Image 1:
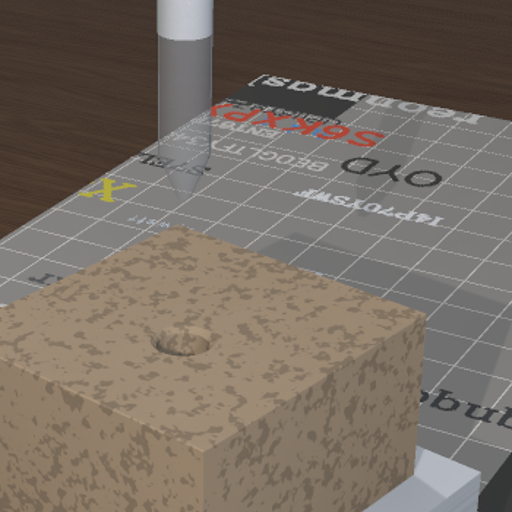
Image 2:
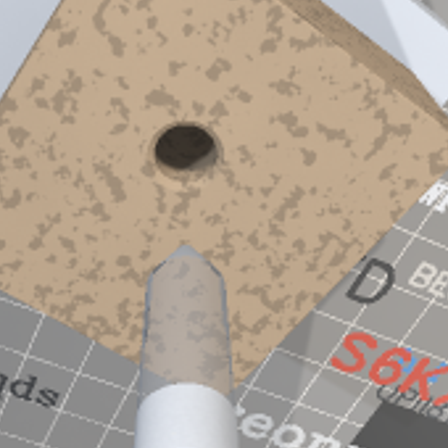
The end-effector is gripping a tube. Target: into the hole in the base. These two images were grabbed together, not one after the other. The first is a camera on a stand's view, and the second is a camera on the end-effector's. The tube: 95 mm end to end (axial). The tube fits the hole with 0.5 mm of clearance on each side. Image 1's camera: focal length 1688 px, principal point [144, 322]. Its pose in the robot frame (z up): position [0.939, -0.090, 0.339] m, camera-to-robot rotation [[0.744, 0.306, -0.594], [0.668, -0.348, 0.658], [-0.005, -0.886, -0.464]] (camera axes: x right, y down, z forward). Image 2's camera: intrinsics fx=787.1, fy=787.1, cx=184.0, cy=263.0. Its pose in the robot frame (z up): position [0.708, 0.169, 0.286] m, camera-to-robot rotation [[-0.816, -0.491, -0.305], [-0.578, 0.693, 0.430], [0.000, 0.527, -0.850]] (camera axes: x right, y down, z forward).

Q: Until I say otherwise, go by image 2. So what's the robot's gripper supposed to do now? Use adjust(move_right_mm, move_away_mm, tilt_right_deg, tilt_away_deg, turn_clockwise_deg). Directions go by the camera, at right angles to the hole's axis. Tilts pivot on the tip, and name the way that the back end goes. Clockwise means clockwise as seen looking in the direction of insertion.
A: adjust(0.0, -0.3, 0, 0, 0)
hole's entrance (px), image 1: [183, 340]
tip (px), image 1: [184, 197]
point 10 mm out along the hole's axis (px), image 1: [183, 309]
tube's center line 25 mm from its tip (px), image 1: [184, 110]
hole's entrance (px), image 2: [185, 157]
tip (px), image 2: [185, 253]
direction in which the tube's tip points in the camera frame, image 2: [0.00, -0.53, 0.85]
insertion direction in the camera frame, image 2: [0.00, -0.53, 0.85]
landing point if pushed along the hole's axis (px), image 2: [185, 158]
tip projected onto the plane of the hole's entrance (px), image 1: [183, 339]
